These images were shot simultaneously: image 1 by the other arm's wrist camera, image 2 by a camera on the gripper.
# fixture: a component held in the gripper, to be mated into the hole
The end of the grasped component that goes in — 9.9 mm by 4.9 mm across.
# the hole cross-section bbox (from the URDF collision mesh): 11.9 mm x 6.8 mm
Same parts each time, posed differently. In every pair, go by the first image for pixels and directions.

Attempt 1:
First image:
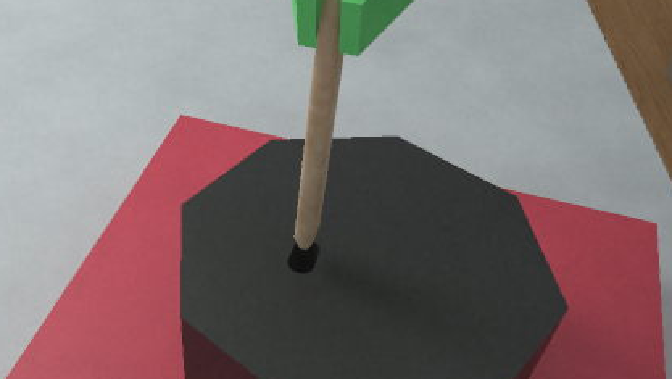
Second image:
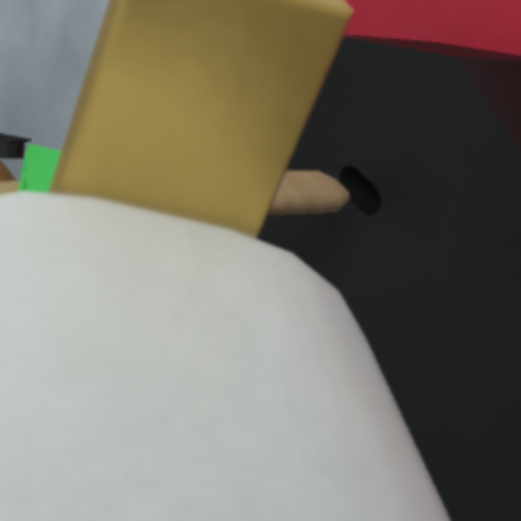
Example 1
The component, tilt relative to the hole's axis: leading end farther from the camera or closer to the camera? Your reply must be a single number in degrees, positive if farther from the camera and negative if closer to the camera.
0
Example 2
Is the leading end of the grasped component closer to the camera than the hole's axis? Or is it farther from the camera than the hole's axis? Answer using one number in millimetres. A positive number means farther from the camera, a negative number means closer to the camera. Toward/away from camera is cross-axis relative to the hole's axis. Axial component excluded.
0
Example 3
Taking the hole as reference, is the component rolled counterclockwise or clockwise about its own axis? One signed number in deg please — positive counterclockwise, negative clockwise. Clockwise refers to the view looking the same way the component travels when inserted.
0
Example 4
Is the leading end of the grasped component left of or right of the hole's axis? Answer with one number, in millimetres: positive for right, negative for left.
0
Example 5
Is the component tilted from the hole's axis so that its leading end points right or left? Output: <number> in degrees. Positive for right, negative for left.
0
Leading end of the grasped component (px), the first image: (305, 241)
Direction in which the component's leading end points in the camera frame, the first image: [0.03, 0.70, 0.71]

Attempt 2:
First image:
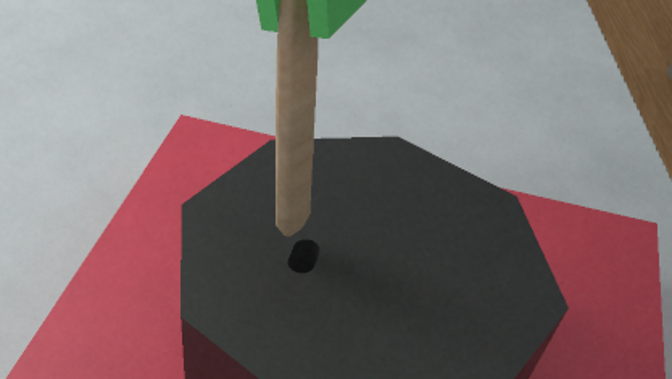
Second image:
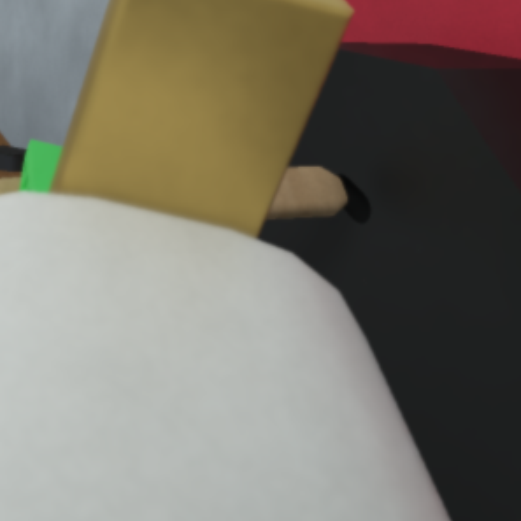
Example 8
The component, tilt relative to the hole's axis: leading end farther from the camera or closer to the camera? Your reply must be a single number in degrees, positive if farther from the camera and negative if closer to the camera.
-1
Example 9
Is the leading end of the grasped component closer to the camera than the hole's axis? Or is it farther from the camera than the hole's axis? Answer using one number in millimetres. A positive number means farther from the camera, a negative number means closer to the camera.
3
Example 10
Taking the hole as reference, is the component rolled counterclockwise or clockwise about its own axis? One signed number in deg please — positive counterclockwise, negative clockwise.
-30
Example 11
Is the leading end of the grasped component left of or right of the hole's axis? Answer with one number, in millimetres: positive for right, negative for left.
-4
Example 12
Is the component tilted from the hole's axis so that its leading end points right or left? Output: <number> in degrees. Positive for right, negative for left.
3
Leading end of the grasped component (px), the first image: (292, 229)
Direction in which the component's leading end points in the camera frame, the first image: [0.08, 0.71, 0.70]

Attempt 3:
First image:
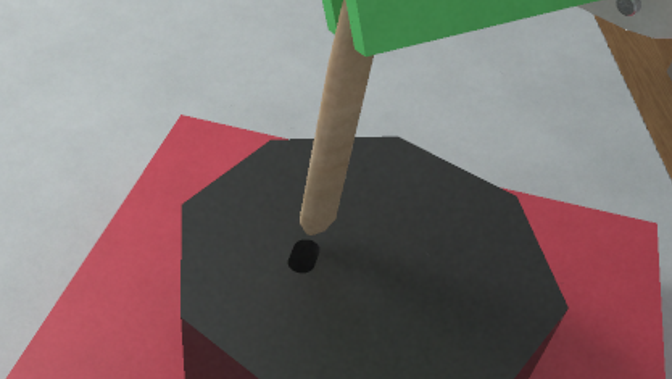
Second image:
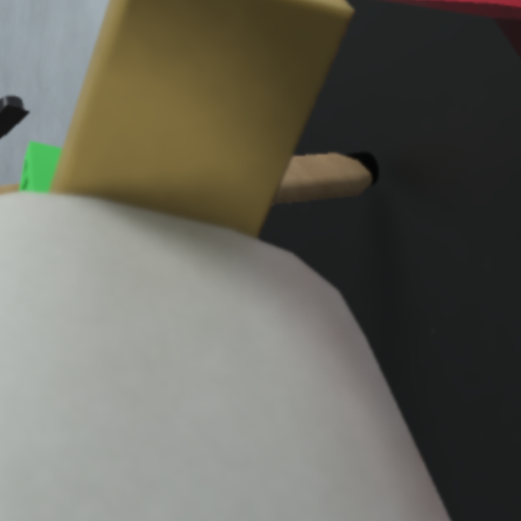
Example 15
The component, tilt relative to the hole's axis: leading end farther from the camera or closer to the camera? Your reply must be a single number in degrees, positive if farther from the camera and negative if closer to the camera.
0
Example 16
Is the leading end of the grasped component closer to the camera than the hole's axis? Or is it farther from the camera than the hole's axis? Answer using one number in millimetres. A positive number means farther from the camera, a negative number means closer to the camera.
6
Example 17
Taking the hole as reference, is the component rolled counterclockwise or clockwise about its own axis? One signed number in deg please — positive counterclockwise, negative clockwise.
-43
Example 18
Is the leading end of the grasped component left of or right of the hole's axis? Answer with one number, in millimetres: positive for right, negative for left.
2
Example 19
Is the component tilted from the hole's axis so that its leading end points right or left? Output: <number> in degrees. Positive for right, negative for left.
-3
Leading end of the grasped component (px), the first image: (315, 229)
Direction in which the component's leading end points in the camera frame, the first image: [-0.02, 0.69, 0.73]
